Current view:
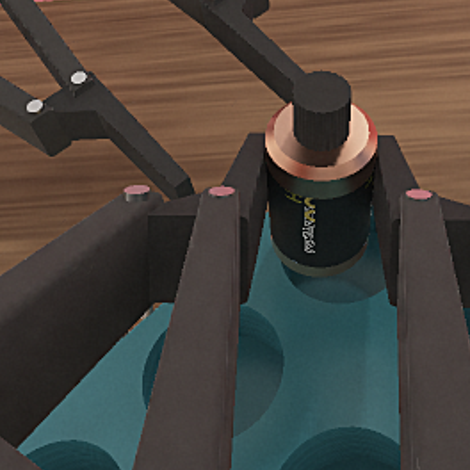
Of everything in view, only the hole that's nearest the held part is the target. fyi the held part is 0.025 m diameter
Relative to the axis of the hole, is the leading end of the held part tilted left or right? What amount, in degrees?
Left, 8.0 degrees

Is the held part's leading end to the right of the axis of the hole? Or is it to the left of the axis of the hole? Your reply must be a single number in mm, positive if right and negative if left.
-5.7

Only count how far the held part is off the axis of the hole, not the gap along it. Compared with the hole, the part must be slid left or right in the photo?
Right

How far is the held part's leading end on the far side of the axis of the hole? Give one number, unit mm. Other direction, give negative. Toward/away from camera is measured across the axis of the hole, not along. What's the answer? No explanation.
1.0

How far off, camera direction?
1.0 mm too far from the camera.

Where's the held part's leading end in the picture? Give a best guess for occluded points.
(319, 237)

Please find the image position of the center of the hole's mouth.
(343, 244)

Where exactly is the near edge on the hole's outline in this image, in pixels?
(356, 301)

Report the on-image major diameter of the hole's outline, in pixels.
129 px

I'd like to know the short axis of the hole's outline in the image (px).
110 px

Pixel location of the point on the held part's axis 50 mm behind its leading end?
(321, 102)

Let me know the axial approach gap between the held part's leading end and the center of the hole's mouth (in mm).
3.6 mm

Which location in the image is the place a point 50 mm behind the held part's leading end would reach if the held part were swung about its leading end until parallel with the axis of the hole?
(288, 104)

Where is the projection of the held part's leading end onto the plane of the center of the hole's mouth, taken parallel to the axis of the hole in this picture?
(321, 245)
